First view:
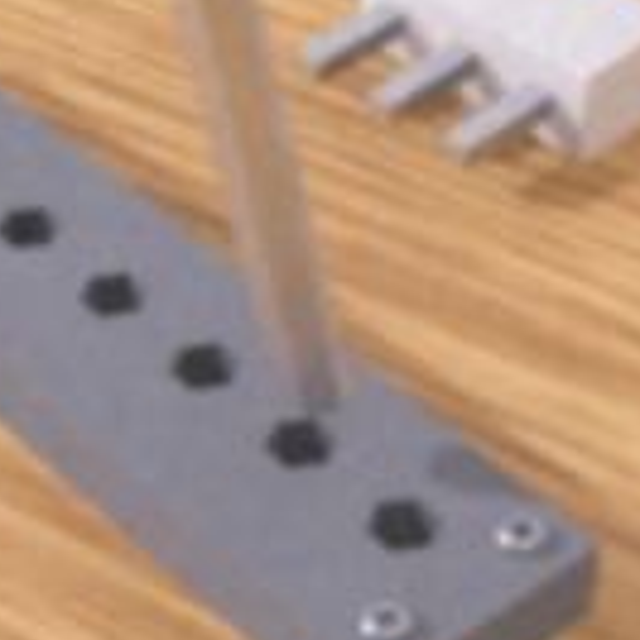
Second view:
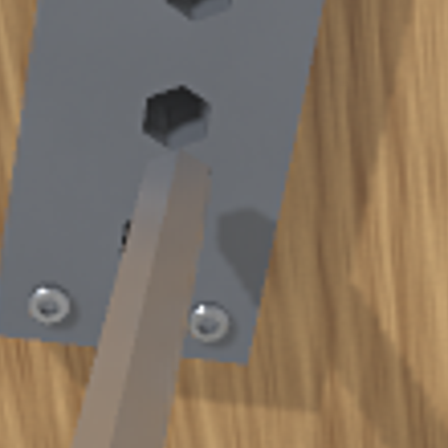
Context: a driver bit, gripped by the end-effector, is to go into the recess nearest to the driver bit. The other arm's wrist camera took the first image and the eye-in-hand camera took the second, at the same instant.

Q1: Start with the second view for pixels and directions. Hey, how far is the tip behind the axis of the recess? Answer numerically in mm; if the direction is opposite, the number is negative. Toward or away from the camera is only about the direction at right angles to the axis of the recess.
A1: 2.2
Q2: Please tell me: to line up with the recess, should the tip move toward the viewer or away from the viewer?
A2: Toward
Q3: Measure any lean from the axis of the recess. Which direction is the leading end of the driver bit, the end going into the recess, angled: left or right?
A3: right
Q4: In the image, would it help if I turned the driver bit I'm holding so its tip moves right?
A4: No
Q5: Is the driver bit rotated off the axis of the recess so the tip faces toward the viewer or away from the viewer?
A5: Away
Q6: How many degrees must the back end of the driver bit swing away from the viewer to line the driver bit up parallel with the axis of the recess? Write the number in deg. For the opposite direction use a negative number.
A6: 4.4
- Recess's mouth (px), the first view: (301, 442)
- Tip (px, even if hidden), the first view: (315, 394)
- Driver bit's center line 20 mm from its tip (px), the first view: (281, 256)
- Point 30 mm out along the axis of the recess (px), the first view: (298, 214)
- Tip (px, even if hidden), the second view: (179, 178)
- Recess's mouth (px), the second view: (176, 118)
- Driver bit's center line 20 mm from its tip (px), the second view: (155, 284)
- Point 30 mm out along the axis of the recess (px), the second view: (200, 286)
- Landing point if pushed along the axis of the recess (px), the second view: (173, 136)
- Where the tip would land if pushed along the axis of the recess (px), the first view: (316, 454)
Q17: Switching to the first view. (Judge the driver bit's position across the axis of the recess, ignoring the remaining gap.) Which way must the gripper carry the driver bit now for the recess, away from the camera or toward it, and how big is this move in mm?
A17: Away from the camera, 1.7 mm.
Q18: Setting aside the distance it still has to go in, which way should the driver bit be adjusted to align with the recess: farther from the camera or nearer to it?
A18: Farther
